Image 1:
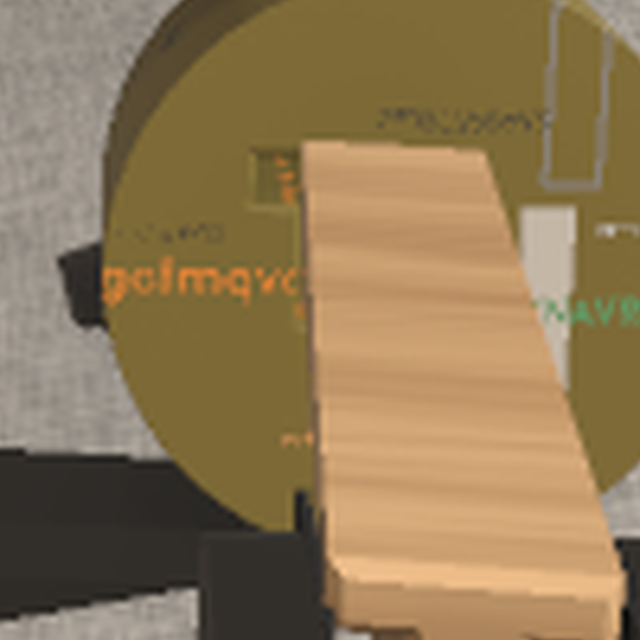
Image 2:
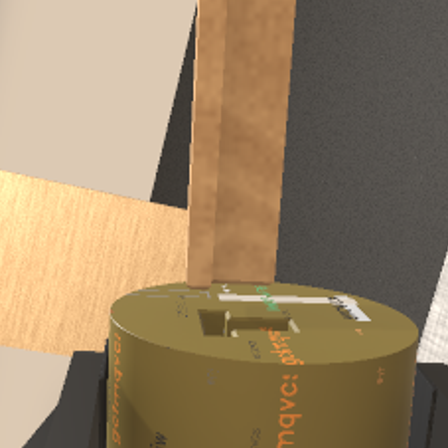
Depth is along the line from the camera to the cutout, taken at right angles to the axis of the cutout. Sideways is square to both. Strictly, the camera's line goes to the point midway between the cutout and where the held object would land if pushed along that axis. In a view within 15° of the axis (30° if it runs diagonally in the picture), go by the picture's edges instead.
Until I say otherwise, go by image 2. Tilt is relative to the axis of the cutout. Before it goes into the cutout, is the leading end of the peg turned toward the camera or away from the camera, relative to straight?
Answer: away
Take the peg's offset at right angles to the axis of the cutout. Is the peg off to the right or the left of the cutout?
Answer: It's off to the left.
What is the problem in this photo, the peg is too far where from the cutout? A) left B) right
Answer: A
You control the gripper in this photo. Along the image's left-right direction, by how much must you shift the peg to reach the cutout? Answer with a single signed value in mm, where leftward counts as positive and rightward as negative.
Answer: -3.3 mm
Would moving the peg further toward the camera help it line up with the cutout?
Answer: Yes
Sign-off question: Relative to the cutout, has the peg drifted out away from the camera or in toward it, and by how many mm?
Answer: Out away from the camera, 2.3 mm
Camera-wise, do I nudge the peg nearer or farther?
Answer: nearer
